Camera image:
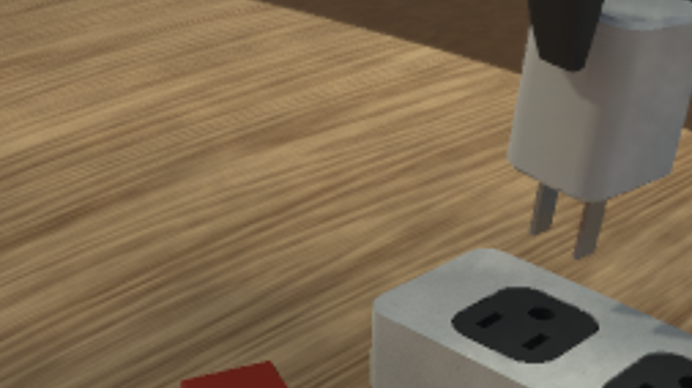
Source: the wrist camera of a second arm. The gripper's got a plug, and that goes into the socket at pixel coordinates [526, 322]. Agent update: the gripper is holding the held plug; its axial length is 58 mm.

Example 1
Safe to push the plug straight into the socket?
Not yet. Tilt the plug's top 3.4° to the left, pivoting on its bottom. Roll it 2.8° anticlockwise, as seen from its top. Shift the plug 8.2 mm to the left and 13.8 mm nearer to the camera. Then guide it straight in.
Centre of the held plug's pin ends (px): (574, 238)
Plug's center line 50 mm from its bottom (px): (620, 32)
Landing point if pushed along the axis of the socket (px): (565, 298)
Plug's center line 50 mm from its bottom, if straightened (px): (606, 28)
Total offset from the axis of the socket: 16.1 mm
